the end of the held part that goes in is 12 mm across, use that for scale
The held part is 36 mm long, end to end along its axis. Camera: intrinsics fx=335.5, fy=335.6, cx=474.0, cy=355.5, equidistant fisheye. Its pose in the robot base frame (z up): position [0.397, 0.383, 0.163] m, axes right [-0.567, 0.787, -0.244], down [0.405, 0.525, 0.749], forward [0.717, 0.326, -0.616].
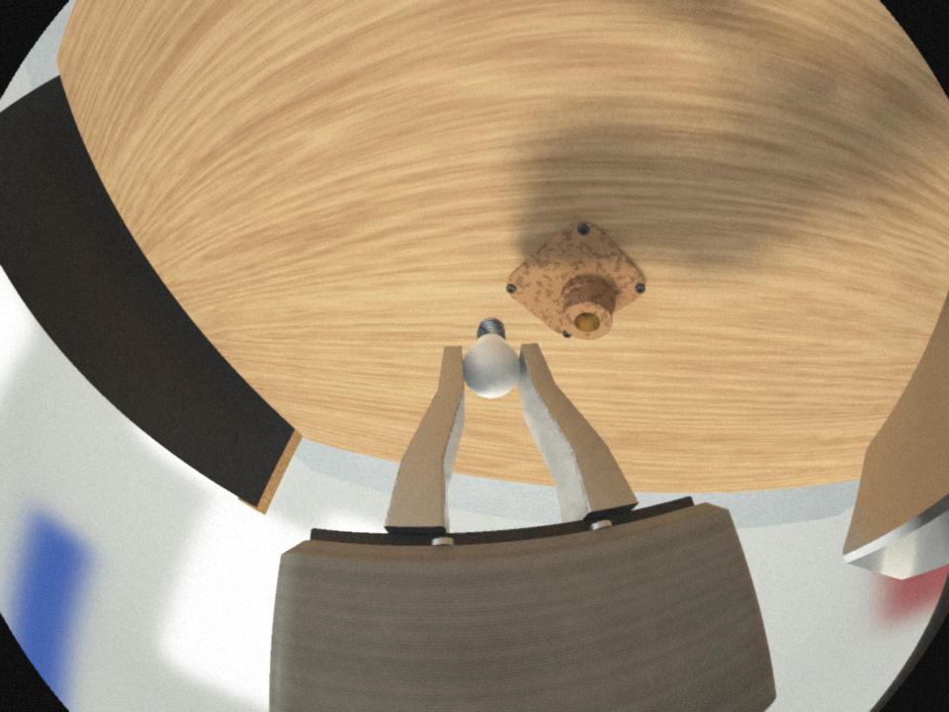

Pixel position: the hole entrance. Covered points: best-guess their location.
(587, 322)
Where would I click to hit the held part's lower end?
(491, 328)
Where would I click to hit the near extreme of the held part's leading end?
(491, 317)
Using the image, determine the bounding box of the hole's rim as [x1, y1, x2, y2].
[574, 312, 600, 332]
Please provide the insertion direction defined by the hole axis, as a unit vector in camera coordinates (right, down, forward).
[0.24, -0.75, 0.62]
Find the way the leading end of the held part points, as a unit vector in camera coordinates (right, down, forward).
[0.04, -0.63, 0.78]
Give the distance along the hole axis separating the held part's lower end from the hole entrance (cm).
2.48 cm
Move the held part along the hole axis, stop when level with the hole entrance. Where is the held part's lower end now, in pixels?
(502, 292)
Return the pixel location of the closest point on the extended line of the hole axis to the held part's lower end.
(586, 361)
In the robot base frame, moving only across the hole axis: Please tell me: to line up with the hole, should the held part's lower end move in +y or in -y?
+y
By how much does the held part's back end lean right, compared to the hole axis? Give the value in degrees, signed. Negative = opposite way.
+12
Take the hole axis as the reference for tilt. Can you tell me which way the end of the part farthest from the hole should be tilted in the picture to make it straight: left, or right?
Left
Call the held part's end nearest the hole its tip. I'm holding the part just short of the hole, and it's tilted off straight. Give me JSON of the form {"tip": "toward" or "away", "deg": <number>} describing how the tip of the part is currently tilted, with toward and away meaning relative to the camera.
{"tip": "away", "deg": 11}
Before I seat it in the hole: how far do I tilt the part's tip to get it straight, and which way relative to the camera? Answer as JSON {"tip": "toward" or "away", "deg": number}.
{"tip": "toward", "deg": 11}
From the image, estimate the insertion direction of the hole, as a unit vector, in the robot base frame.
[0.00, 0.00, -1.00]
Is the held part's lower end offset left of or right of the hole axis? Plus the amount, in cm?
left, 4.27 cm
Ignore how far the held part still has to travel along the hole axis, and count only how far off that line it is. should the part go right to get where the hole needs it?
yes
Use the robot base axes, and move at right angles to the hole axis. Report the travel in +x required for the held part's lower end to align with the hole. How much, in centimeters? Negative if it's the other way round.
-1.80
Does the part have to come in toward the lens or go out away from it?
out
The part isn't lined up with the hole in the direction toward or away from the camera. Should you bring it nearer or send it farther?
Farther
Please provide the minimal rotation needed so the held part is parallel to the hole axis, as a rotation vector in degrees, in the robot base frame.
[3, 16, 0]
